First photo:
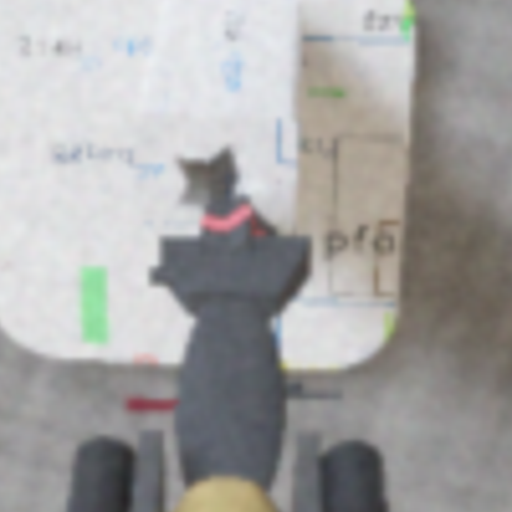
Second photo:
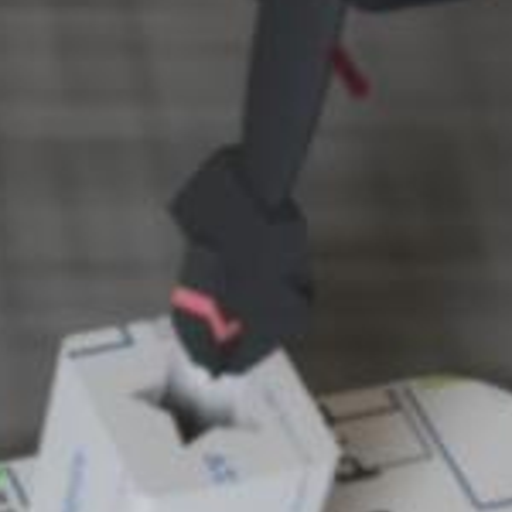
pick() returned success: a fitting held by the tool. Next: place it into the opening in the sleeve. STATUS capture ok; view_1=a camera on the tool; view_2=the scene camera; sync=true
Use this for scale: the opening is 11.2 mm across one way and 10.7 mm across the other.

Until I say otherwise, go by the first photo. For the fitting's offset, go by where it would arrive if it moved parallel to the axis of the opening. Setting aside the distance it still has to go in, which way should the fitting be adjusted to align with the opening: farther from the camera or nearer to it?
Nearer
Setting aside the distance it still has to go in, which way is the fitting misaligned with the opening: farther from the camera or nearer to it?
Farther
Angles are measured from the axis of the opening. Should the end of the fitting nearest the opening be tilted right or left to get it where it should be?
right
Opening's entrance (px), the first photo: (215, 183)
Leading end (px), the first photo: (236, 207)
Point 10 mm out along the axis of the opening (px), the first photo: (208, 229)
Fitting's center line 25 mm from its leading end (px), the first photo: (232, 332)
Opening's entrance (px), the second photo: (199, 398)
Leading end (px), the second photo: (217, 365)
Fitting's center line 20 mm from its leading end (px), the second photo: (260, 183)
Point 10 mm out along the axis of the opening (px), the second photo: (222, 314)
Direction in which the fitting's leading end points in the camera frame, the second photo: [-0.03, 0.69, 0.72]
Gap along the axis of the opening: 0.7 mm
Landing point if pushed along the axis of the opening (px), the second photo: (216, 371)
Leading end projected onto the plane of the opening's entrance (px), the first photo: (236, 204)
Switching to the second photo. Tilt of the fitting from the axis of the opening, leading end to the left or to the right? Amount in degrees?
Right, 1°
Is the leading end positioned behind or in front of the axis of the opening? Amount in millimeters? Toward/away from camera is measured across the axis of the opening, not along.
Behind, 3.5 mm
